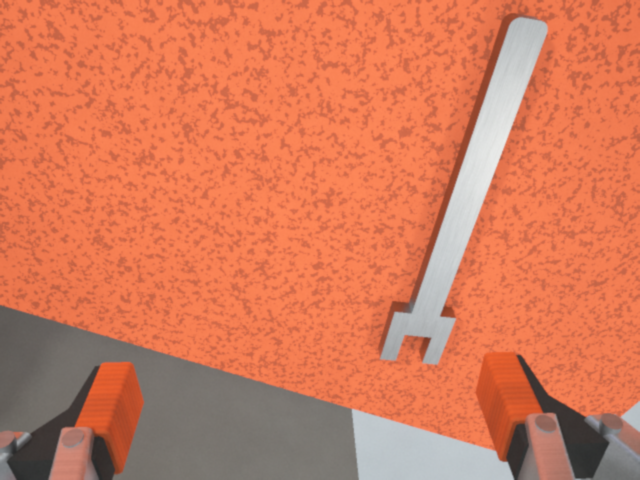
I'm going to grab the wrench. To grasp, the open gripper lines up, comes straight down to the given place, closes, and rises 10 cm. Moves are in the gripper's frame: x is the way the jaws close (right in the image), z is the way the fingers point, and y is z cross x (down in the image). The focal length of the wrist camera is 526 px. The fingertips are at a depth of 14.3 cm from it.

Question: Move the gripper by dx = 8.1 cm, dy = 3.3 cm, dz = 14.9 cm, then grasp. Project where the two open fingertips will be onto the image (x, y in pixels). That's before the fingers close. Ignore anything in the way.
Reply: (371, 206) and (539, 203)

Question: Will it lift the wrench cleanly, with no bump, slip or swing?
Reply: Yes
